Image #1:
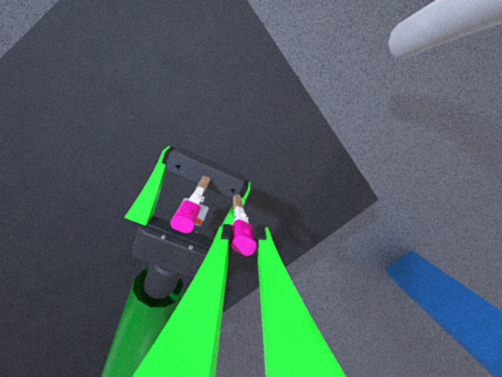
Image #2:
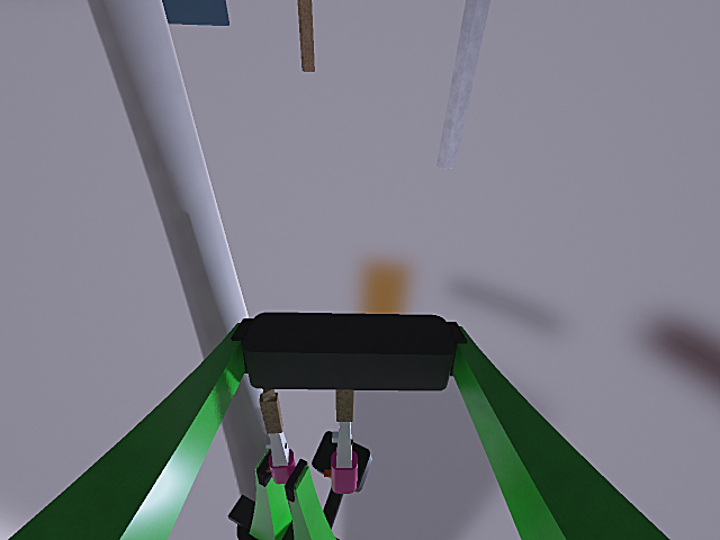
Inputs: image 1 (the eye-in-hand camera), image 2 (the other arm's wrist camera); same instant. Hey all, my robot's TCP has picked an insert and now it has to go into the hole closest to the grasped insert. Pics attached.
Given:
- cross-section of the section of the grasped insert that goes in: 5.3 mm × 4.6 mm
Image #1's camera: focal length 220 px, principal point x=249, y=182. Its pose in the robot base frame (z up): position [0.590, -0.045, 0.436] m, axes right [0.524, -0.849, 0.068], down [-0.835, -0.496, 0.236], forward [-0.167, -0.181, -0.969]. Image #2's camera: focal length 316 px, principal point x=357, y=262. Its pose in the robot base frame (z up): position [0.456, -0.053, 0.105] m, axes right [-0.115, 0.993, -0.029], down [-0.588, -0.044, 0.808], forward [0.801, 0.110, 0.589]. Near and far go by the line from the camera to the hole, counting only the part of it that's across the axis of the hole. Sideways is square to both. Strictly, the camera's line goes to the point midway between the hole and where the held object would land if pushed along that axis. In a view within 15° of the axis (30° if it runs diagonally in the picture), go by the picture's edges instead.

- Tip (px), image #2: x=266, y=388
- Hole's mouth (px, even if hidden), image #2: x=275, y=372
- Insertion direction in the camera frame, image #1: [-0.01, -0.34, 0.94]
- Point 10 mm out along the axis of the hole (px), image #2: x=277, y=388
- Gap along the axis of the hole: 10 mm
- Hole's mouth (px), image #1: x=233, y=190

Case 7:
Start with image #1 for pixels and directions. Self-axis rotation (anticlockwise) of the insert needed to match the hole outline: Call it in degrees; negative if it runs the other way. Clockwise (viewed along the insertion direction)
5
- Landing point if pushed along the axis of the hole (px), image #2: x=264, y=371

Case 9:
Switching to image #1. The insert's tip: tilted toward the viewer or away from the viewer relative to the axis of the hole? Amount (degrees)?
Away, 7 degrees

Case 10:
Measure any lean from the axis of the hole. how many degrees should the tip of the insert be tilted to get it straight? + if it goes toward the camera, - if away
+7°
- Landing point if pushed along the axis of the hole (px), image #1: x=237, y=192

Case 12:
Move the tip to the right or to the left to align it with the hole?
Left

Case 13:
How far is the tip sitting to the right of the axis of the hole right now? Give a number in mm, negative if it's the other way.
4
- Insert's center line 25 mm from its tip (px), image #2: x=272, y=417
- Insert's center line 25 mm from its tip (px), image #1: x=238, y=205
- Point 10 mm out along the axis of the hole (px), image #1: x=232, y=194

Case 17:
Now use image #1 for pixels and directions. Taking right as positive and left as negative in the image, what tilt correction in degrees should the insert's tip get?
4°

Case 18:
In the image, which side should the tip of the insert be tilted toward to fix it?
Right
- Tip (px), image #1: x=237, y=196
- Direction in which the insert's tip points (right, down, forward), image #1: [-0.10, -0.24, 0.97]

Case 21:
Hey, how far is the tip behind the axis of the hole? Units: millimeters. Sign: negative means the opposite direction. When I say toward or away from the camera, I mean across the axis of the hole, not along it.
1

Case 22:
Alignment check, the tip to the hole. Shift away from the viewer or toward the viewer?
Toward

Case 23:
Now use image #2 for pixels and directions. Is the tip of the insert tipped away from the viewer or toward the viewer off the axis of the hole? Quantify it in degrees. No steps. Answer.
Toward, 8 degrees

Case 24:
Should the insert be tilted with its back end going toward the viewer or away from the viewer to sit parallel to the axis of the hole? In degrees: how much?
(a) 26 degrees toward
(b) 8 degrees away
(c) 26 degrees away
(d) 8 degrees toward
d
